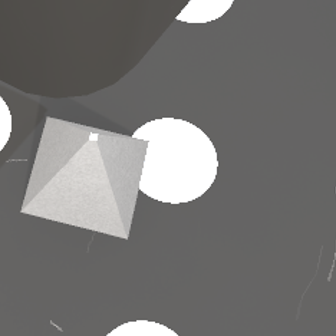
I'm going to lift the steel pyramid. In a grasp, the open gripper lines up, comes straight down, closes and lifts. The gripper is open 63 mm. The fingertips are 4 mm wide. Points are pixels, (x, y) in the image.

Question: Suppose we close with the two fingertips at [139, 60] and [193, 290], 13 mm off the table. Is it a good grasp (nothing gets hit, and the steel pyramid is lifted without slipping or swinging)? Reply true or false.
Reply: false
